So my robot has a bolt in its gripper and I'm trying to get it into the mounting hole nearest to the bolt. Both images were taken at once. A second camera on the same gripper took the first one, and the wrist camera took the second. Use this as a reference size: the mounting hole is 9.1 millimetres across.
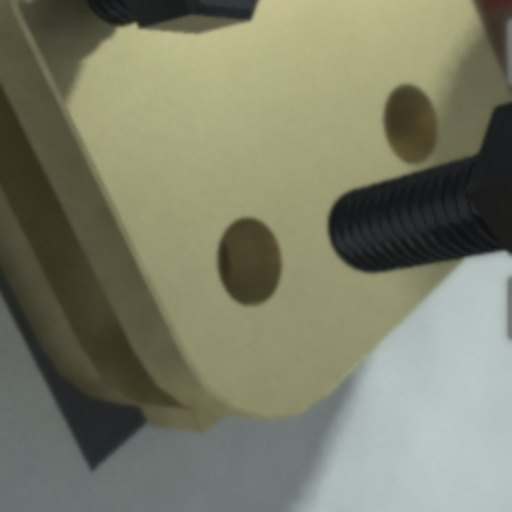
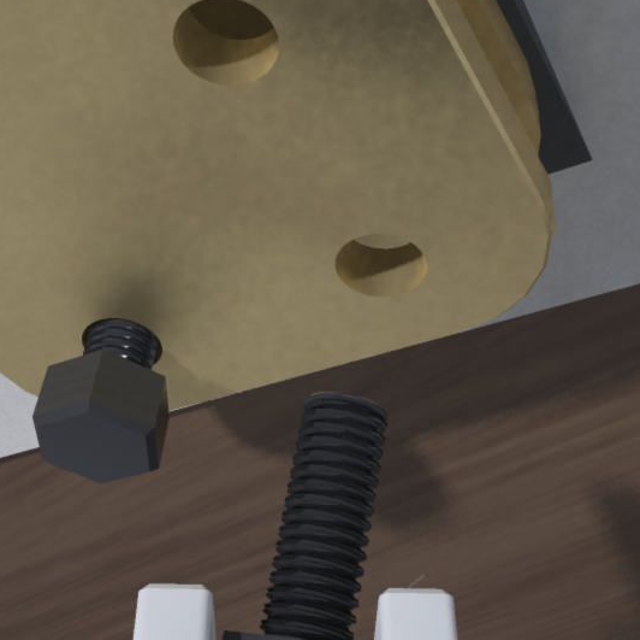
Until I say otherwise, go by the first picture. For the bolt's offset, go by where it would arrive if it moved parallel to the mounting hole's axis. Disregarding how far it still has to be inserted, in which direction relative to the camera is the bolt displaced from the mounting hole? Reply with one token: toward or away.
toward

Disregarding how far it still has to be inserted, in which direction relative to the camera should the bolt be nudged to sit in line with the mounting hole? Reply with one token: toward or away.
away

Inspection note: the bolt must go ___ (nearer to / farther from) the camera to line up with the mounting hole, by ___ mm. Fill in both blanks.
Farther from, 3 mm

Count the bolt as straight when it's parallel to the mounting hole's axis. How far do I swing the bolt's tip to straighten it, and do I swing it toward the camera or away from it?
16.2°, toward the camera

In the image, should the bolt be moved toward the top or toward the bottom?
Bottom

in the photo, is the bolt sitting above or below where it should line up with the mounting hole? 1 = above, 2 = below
1

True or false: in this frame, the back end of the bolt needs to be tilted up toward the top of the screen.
False
